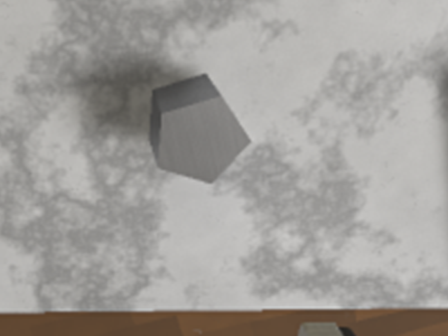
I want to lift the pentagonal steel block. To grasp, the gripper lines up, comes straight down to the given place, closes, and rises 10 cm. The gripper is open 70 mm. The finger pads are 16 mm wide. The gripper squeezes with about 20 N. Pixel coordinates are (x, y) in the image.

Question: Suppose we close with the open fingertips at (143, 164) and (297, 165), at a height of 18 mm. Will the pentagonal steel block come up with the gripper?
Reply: Yes
